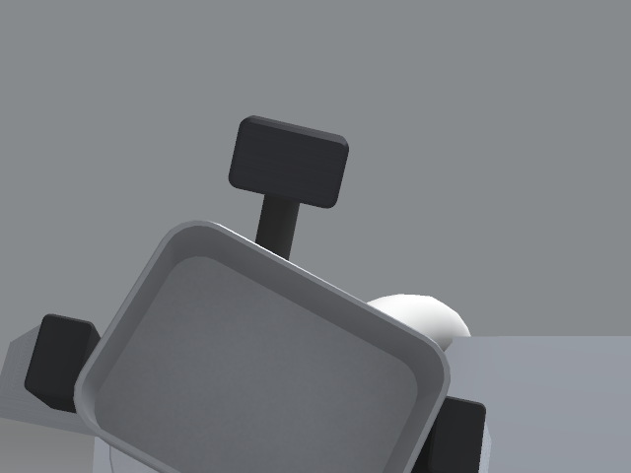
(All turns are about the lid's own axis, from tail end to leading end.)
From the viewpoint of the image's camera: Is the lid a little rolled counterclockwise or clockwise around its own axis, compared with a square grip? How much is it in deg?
Clockwise, 17°
